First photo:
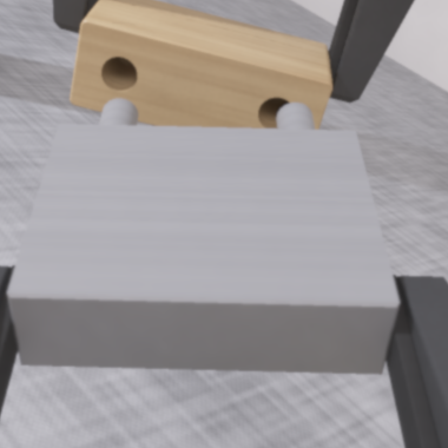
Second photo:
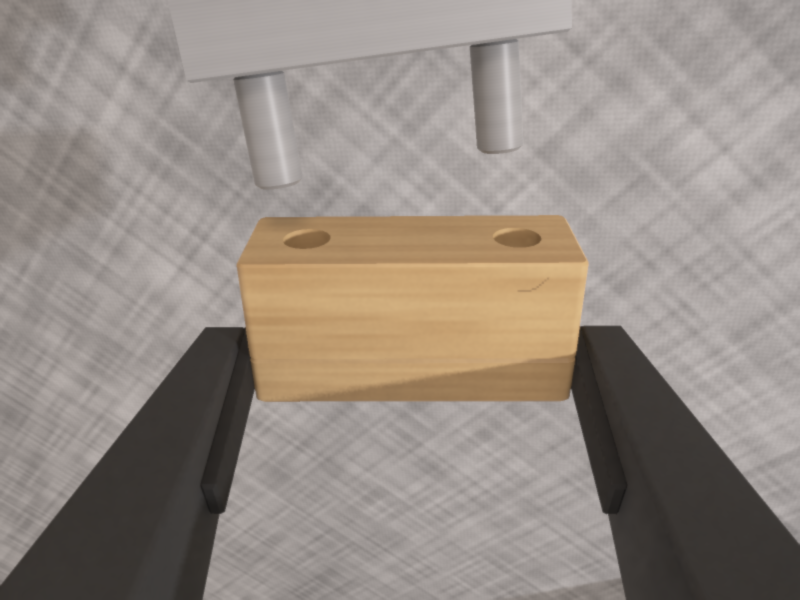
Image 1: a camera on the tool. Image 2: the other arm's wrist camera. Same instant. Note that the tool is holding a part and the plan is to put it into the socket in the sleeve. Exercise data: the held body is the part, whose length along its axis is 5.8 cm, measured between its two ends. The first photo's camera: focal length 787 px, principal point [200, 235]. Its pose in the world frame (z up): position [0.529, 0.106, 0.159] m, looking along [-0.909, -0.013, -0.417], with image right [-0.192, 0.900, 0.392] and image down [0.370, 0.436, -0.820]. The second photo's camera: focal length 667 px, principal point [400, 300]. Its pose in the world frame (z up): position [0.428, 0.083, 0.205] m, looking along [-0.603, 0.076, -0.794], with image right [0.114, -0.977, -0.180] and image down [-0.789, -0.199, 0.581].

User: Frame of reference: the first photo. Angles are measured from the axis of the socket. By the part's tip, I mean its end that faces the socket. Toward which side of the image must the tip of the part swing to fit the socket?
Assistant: Right

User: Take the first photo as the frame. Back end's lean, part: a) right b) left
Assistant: a

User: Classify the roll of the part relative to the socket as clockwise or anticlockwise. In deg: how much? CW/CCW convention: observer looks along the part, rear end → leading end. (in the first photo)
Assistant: 12 degrees anticlockwise

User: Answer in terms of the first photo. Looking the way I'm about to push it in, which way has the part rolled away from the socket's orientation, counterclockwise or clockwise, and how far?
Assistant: Counterclockwise, 12°.

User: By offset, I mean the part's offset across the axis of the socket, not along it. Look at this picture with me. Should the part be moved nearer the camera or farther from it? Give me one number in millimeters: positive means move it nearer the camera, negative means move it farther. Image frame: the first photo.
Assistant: -1.4 mm

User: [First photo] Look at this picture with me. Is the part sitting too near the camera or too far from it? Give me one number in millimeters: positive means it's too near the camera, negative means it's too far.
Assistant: +1.4 mm

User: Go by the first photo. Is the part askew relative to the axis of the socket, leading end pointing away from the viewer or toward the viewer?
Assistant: toward

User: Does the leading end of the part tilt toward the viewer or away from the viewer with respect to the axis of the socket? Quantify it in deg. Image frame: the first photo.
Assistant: 6 degrees toward

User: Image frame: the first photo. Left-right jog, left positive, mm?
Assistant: 2.8 mm

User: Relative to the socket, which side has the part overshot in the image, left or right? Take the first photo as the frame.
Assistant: Right
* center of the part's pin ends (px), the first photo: [207, 114]
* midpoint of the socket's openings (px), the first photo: [198, 94]
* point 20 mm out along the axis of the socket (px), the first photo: [186, 134]
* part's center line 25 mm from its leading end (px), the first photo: [205, 191]
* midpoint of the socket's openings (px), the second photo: [411, 238]
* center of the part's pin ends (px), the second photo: [392, 166]
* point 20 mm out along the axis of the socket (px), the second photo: [411, 109]
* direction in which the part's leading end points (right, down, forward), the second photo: [0.12, 0.91, 0.39]
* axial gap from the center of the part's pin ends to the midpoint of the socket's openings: 12.1 mm
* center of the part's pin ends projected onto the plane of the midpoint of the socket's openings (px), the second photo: [393, 241]
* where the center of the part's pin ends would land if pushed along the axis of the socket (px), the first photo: [212, 91]

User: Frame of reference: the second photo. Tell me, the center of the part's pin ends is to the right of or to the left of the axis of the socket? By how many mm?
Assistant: 2.8 mm left

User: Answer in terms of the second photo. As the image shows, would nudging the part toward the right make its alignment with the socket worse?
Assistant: No
